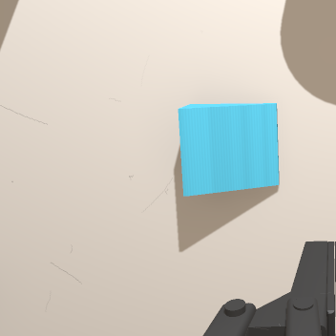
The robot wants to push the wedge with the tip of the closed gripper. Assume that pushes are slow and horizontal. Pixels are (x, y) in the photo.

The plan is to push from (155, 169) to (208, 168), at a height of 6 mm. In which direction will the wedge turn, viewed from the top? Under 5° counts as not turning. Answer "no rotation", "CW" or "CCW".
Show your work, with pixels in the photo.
In the photo, it goes mostly right.
The center of mass is at (221, 147).
The push's line passes below the center of mass.
Pushing right, below the center of mass, turns it counterclockwise.
Answer: CCW
